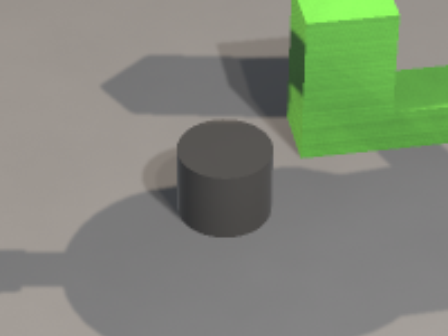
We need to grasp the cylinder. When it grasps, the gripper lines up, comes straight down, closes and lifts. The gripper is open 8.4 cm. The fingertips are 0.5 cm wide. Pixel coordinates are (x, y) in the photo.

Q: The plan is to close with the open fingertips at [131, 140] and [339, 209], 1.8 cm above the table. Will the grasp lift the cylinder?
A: Yes.
